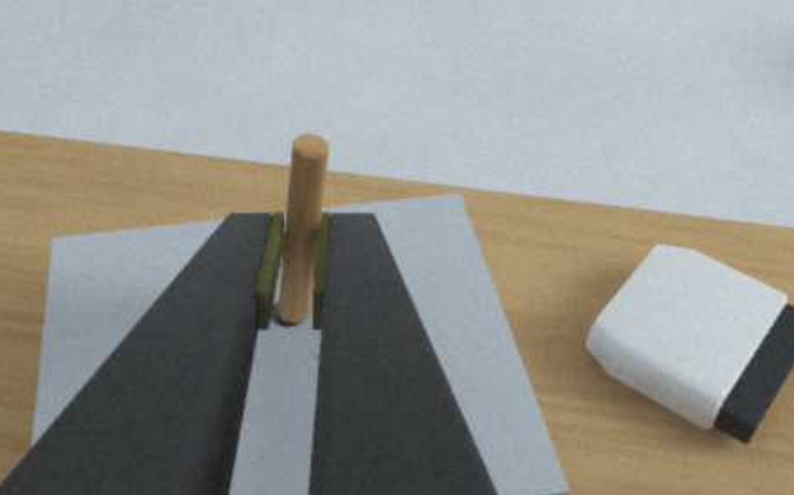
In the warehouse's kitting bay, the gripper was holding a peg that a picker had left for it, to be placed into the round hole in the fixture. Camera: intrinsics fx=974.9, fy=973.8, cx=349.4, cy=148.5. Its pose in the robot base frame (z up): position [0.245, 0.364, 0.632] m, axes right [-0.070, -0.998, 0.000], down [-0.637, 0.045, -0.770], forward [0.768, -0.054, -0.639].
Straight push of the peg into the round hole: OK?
Not yet. Tilt the peg's top 6° left, pivoting on its tip. Move the peg 0.8 mm left. Then push it straight in.
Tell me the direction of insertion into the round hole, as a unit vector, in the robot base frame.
[0.00, 0.00, -1.00]
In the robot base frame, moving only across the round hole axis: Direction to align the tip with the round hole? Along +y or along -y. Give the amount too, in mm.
0.8 mm +y
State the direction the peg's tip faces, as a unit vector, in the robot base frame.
[0.00, 0.10, -0.99]
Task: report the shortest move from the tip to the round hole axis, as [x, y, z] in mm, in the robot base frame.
[0.3, 0.8, 0.0]
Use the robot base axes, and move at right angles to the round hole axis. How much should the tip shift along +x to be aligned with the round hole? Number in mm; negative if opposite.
0.3
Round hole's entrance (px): (288, 312)
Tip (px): (293, 312)
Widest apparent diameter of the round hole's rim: 38 px
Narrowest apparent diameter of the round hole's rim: 29 px
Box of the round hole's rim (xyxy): [270, 298, 307, 327]
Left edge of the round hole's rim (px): (270, 313)
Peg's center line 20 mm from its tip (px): (302, 223)
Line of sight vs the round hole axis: 41°
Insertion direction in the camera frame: [0.00, 0.77, 0.64]
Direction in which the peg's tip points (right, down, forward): [-0.10, 0.77, 0.63]
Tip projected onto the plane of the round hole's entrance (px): (293, 313)
